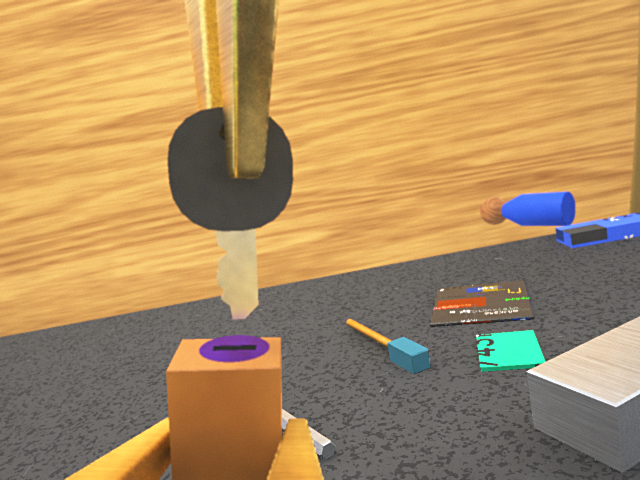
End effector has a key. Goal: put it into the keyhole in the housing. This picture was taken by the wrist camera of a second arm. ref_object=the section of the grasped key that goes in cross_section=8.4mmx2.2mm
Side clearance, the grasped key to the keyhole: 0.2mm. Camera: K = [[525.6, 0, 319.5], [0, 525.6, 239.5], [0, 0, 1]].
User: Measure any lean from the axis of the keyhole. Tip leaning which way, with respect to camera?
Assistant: Away from the camera.

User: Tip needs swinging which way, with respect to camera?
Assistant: Toward the camera.

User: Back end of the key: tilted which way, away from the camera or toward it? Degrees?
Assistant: Toward the camera, 2°

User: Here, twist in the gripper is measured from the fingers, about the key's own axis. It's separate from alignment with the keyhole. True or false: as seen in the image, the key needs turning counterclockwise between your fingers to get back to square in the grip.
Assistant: True

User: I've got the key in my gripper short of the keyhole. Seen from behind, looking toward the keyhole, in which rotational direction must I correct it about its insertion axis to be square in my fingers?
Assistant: Counter-clockwise

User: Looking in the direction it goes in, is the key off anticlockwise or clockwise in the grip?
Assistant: clockwise

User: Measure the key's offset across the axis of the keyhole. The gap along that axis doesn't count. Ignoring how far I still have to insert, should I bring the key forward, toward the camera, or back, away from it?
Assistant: I should bring it forward.

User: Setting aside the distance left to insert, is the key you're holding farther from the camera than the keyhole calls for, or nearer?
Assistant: Farther

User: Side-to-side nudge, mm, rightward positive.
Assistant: -1.1 mm

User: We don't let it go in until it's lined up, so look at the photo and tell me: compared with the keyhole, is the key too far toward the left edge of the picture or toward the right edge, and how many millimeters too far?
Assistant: Toward the right edge, 1.1 mm

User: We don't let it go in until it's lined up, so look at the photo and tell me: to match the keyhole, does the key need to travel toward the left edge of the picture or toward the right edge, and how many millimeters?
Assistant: Toward the left edge, 1.1 mm
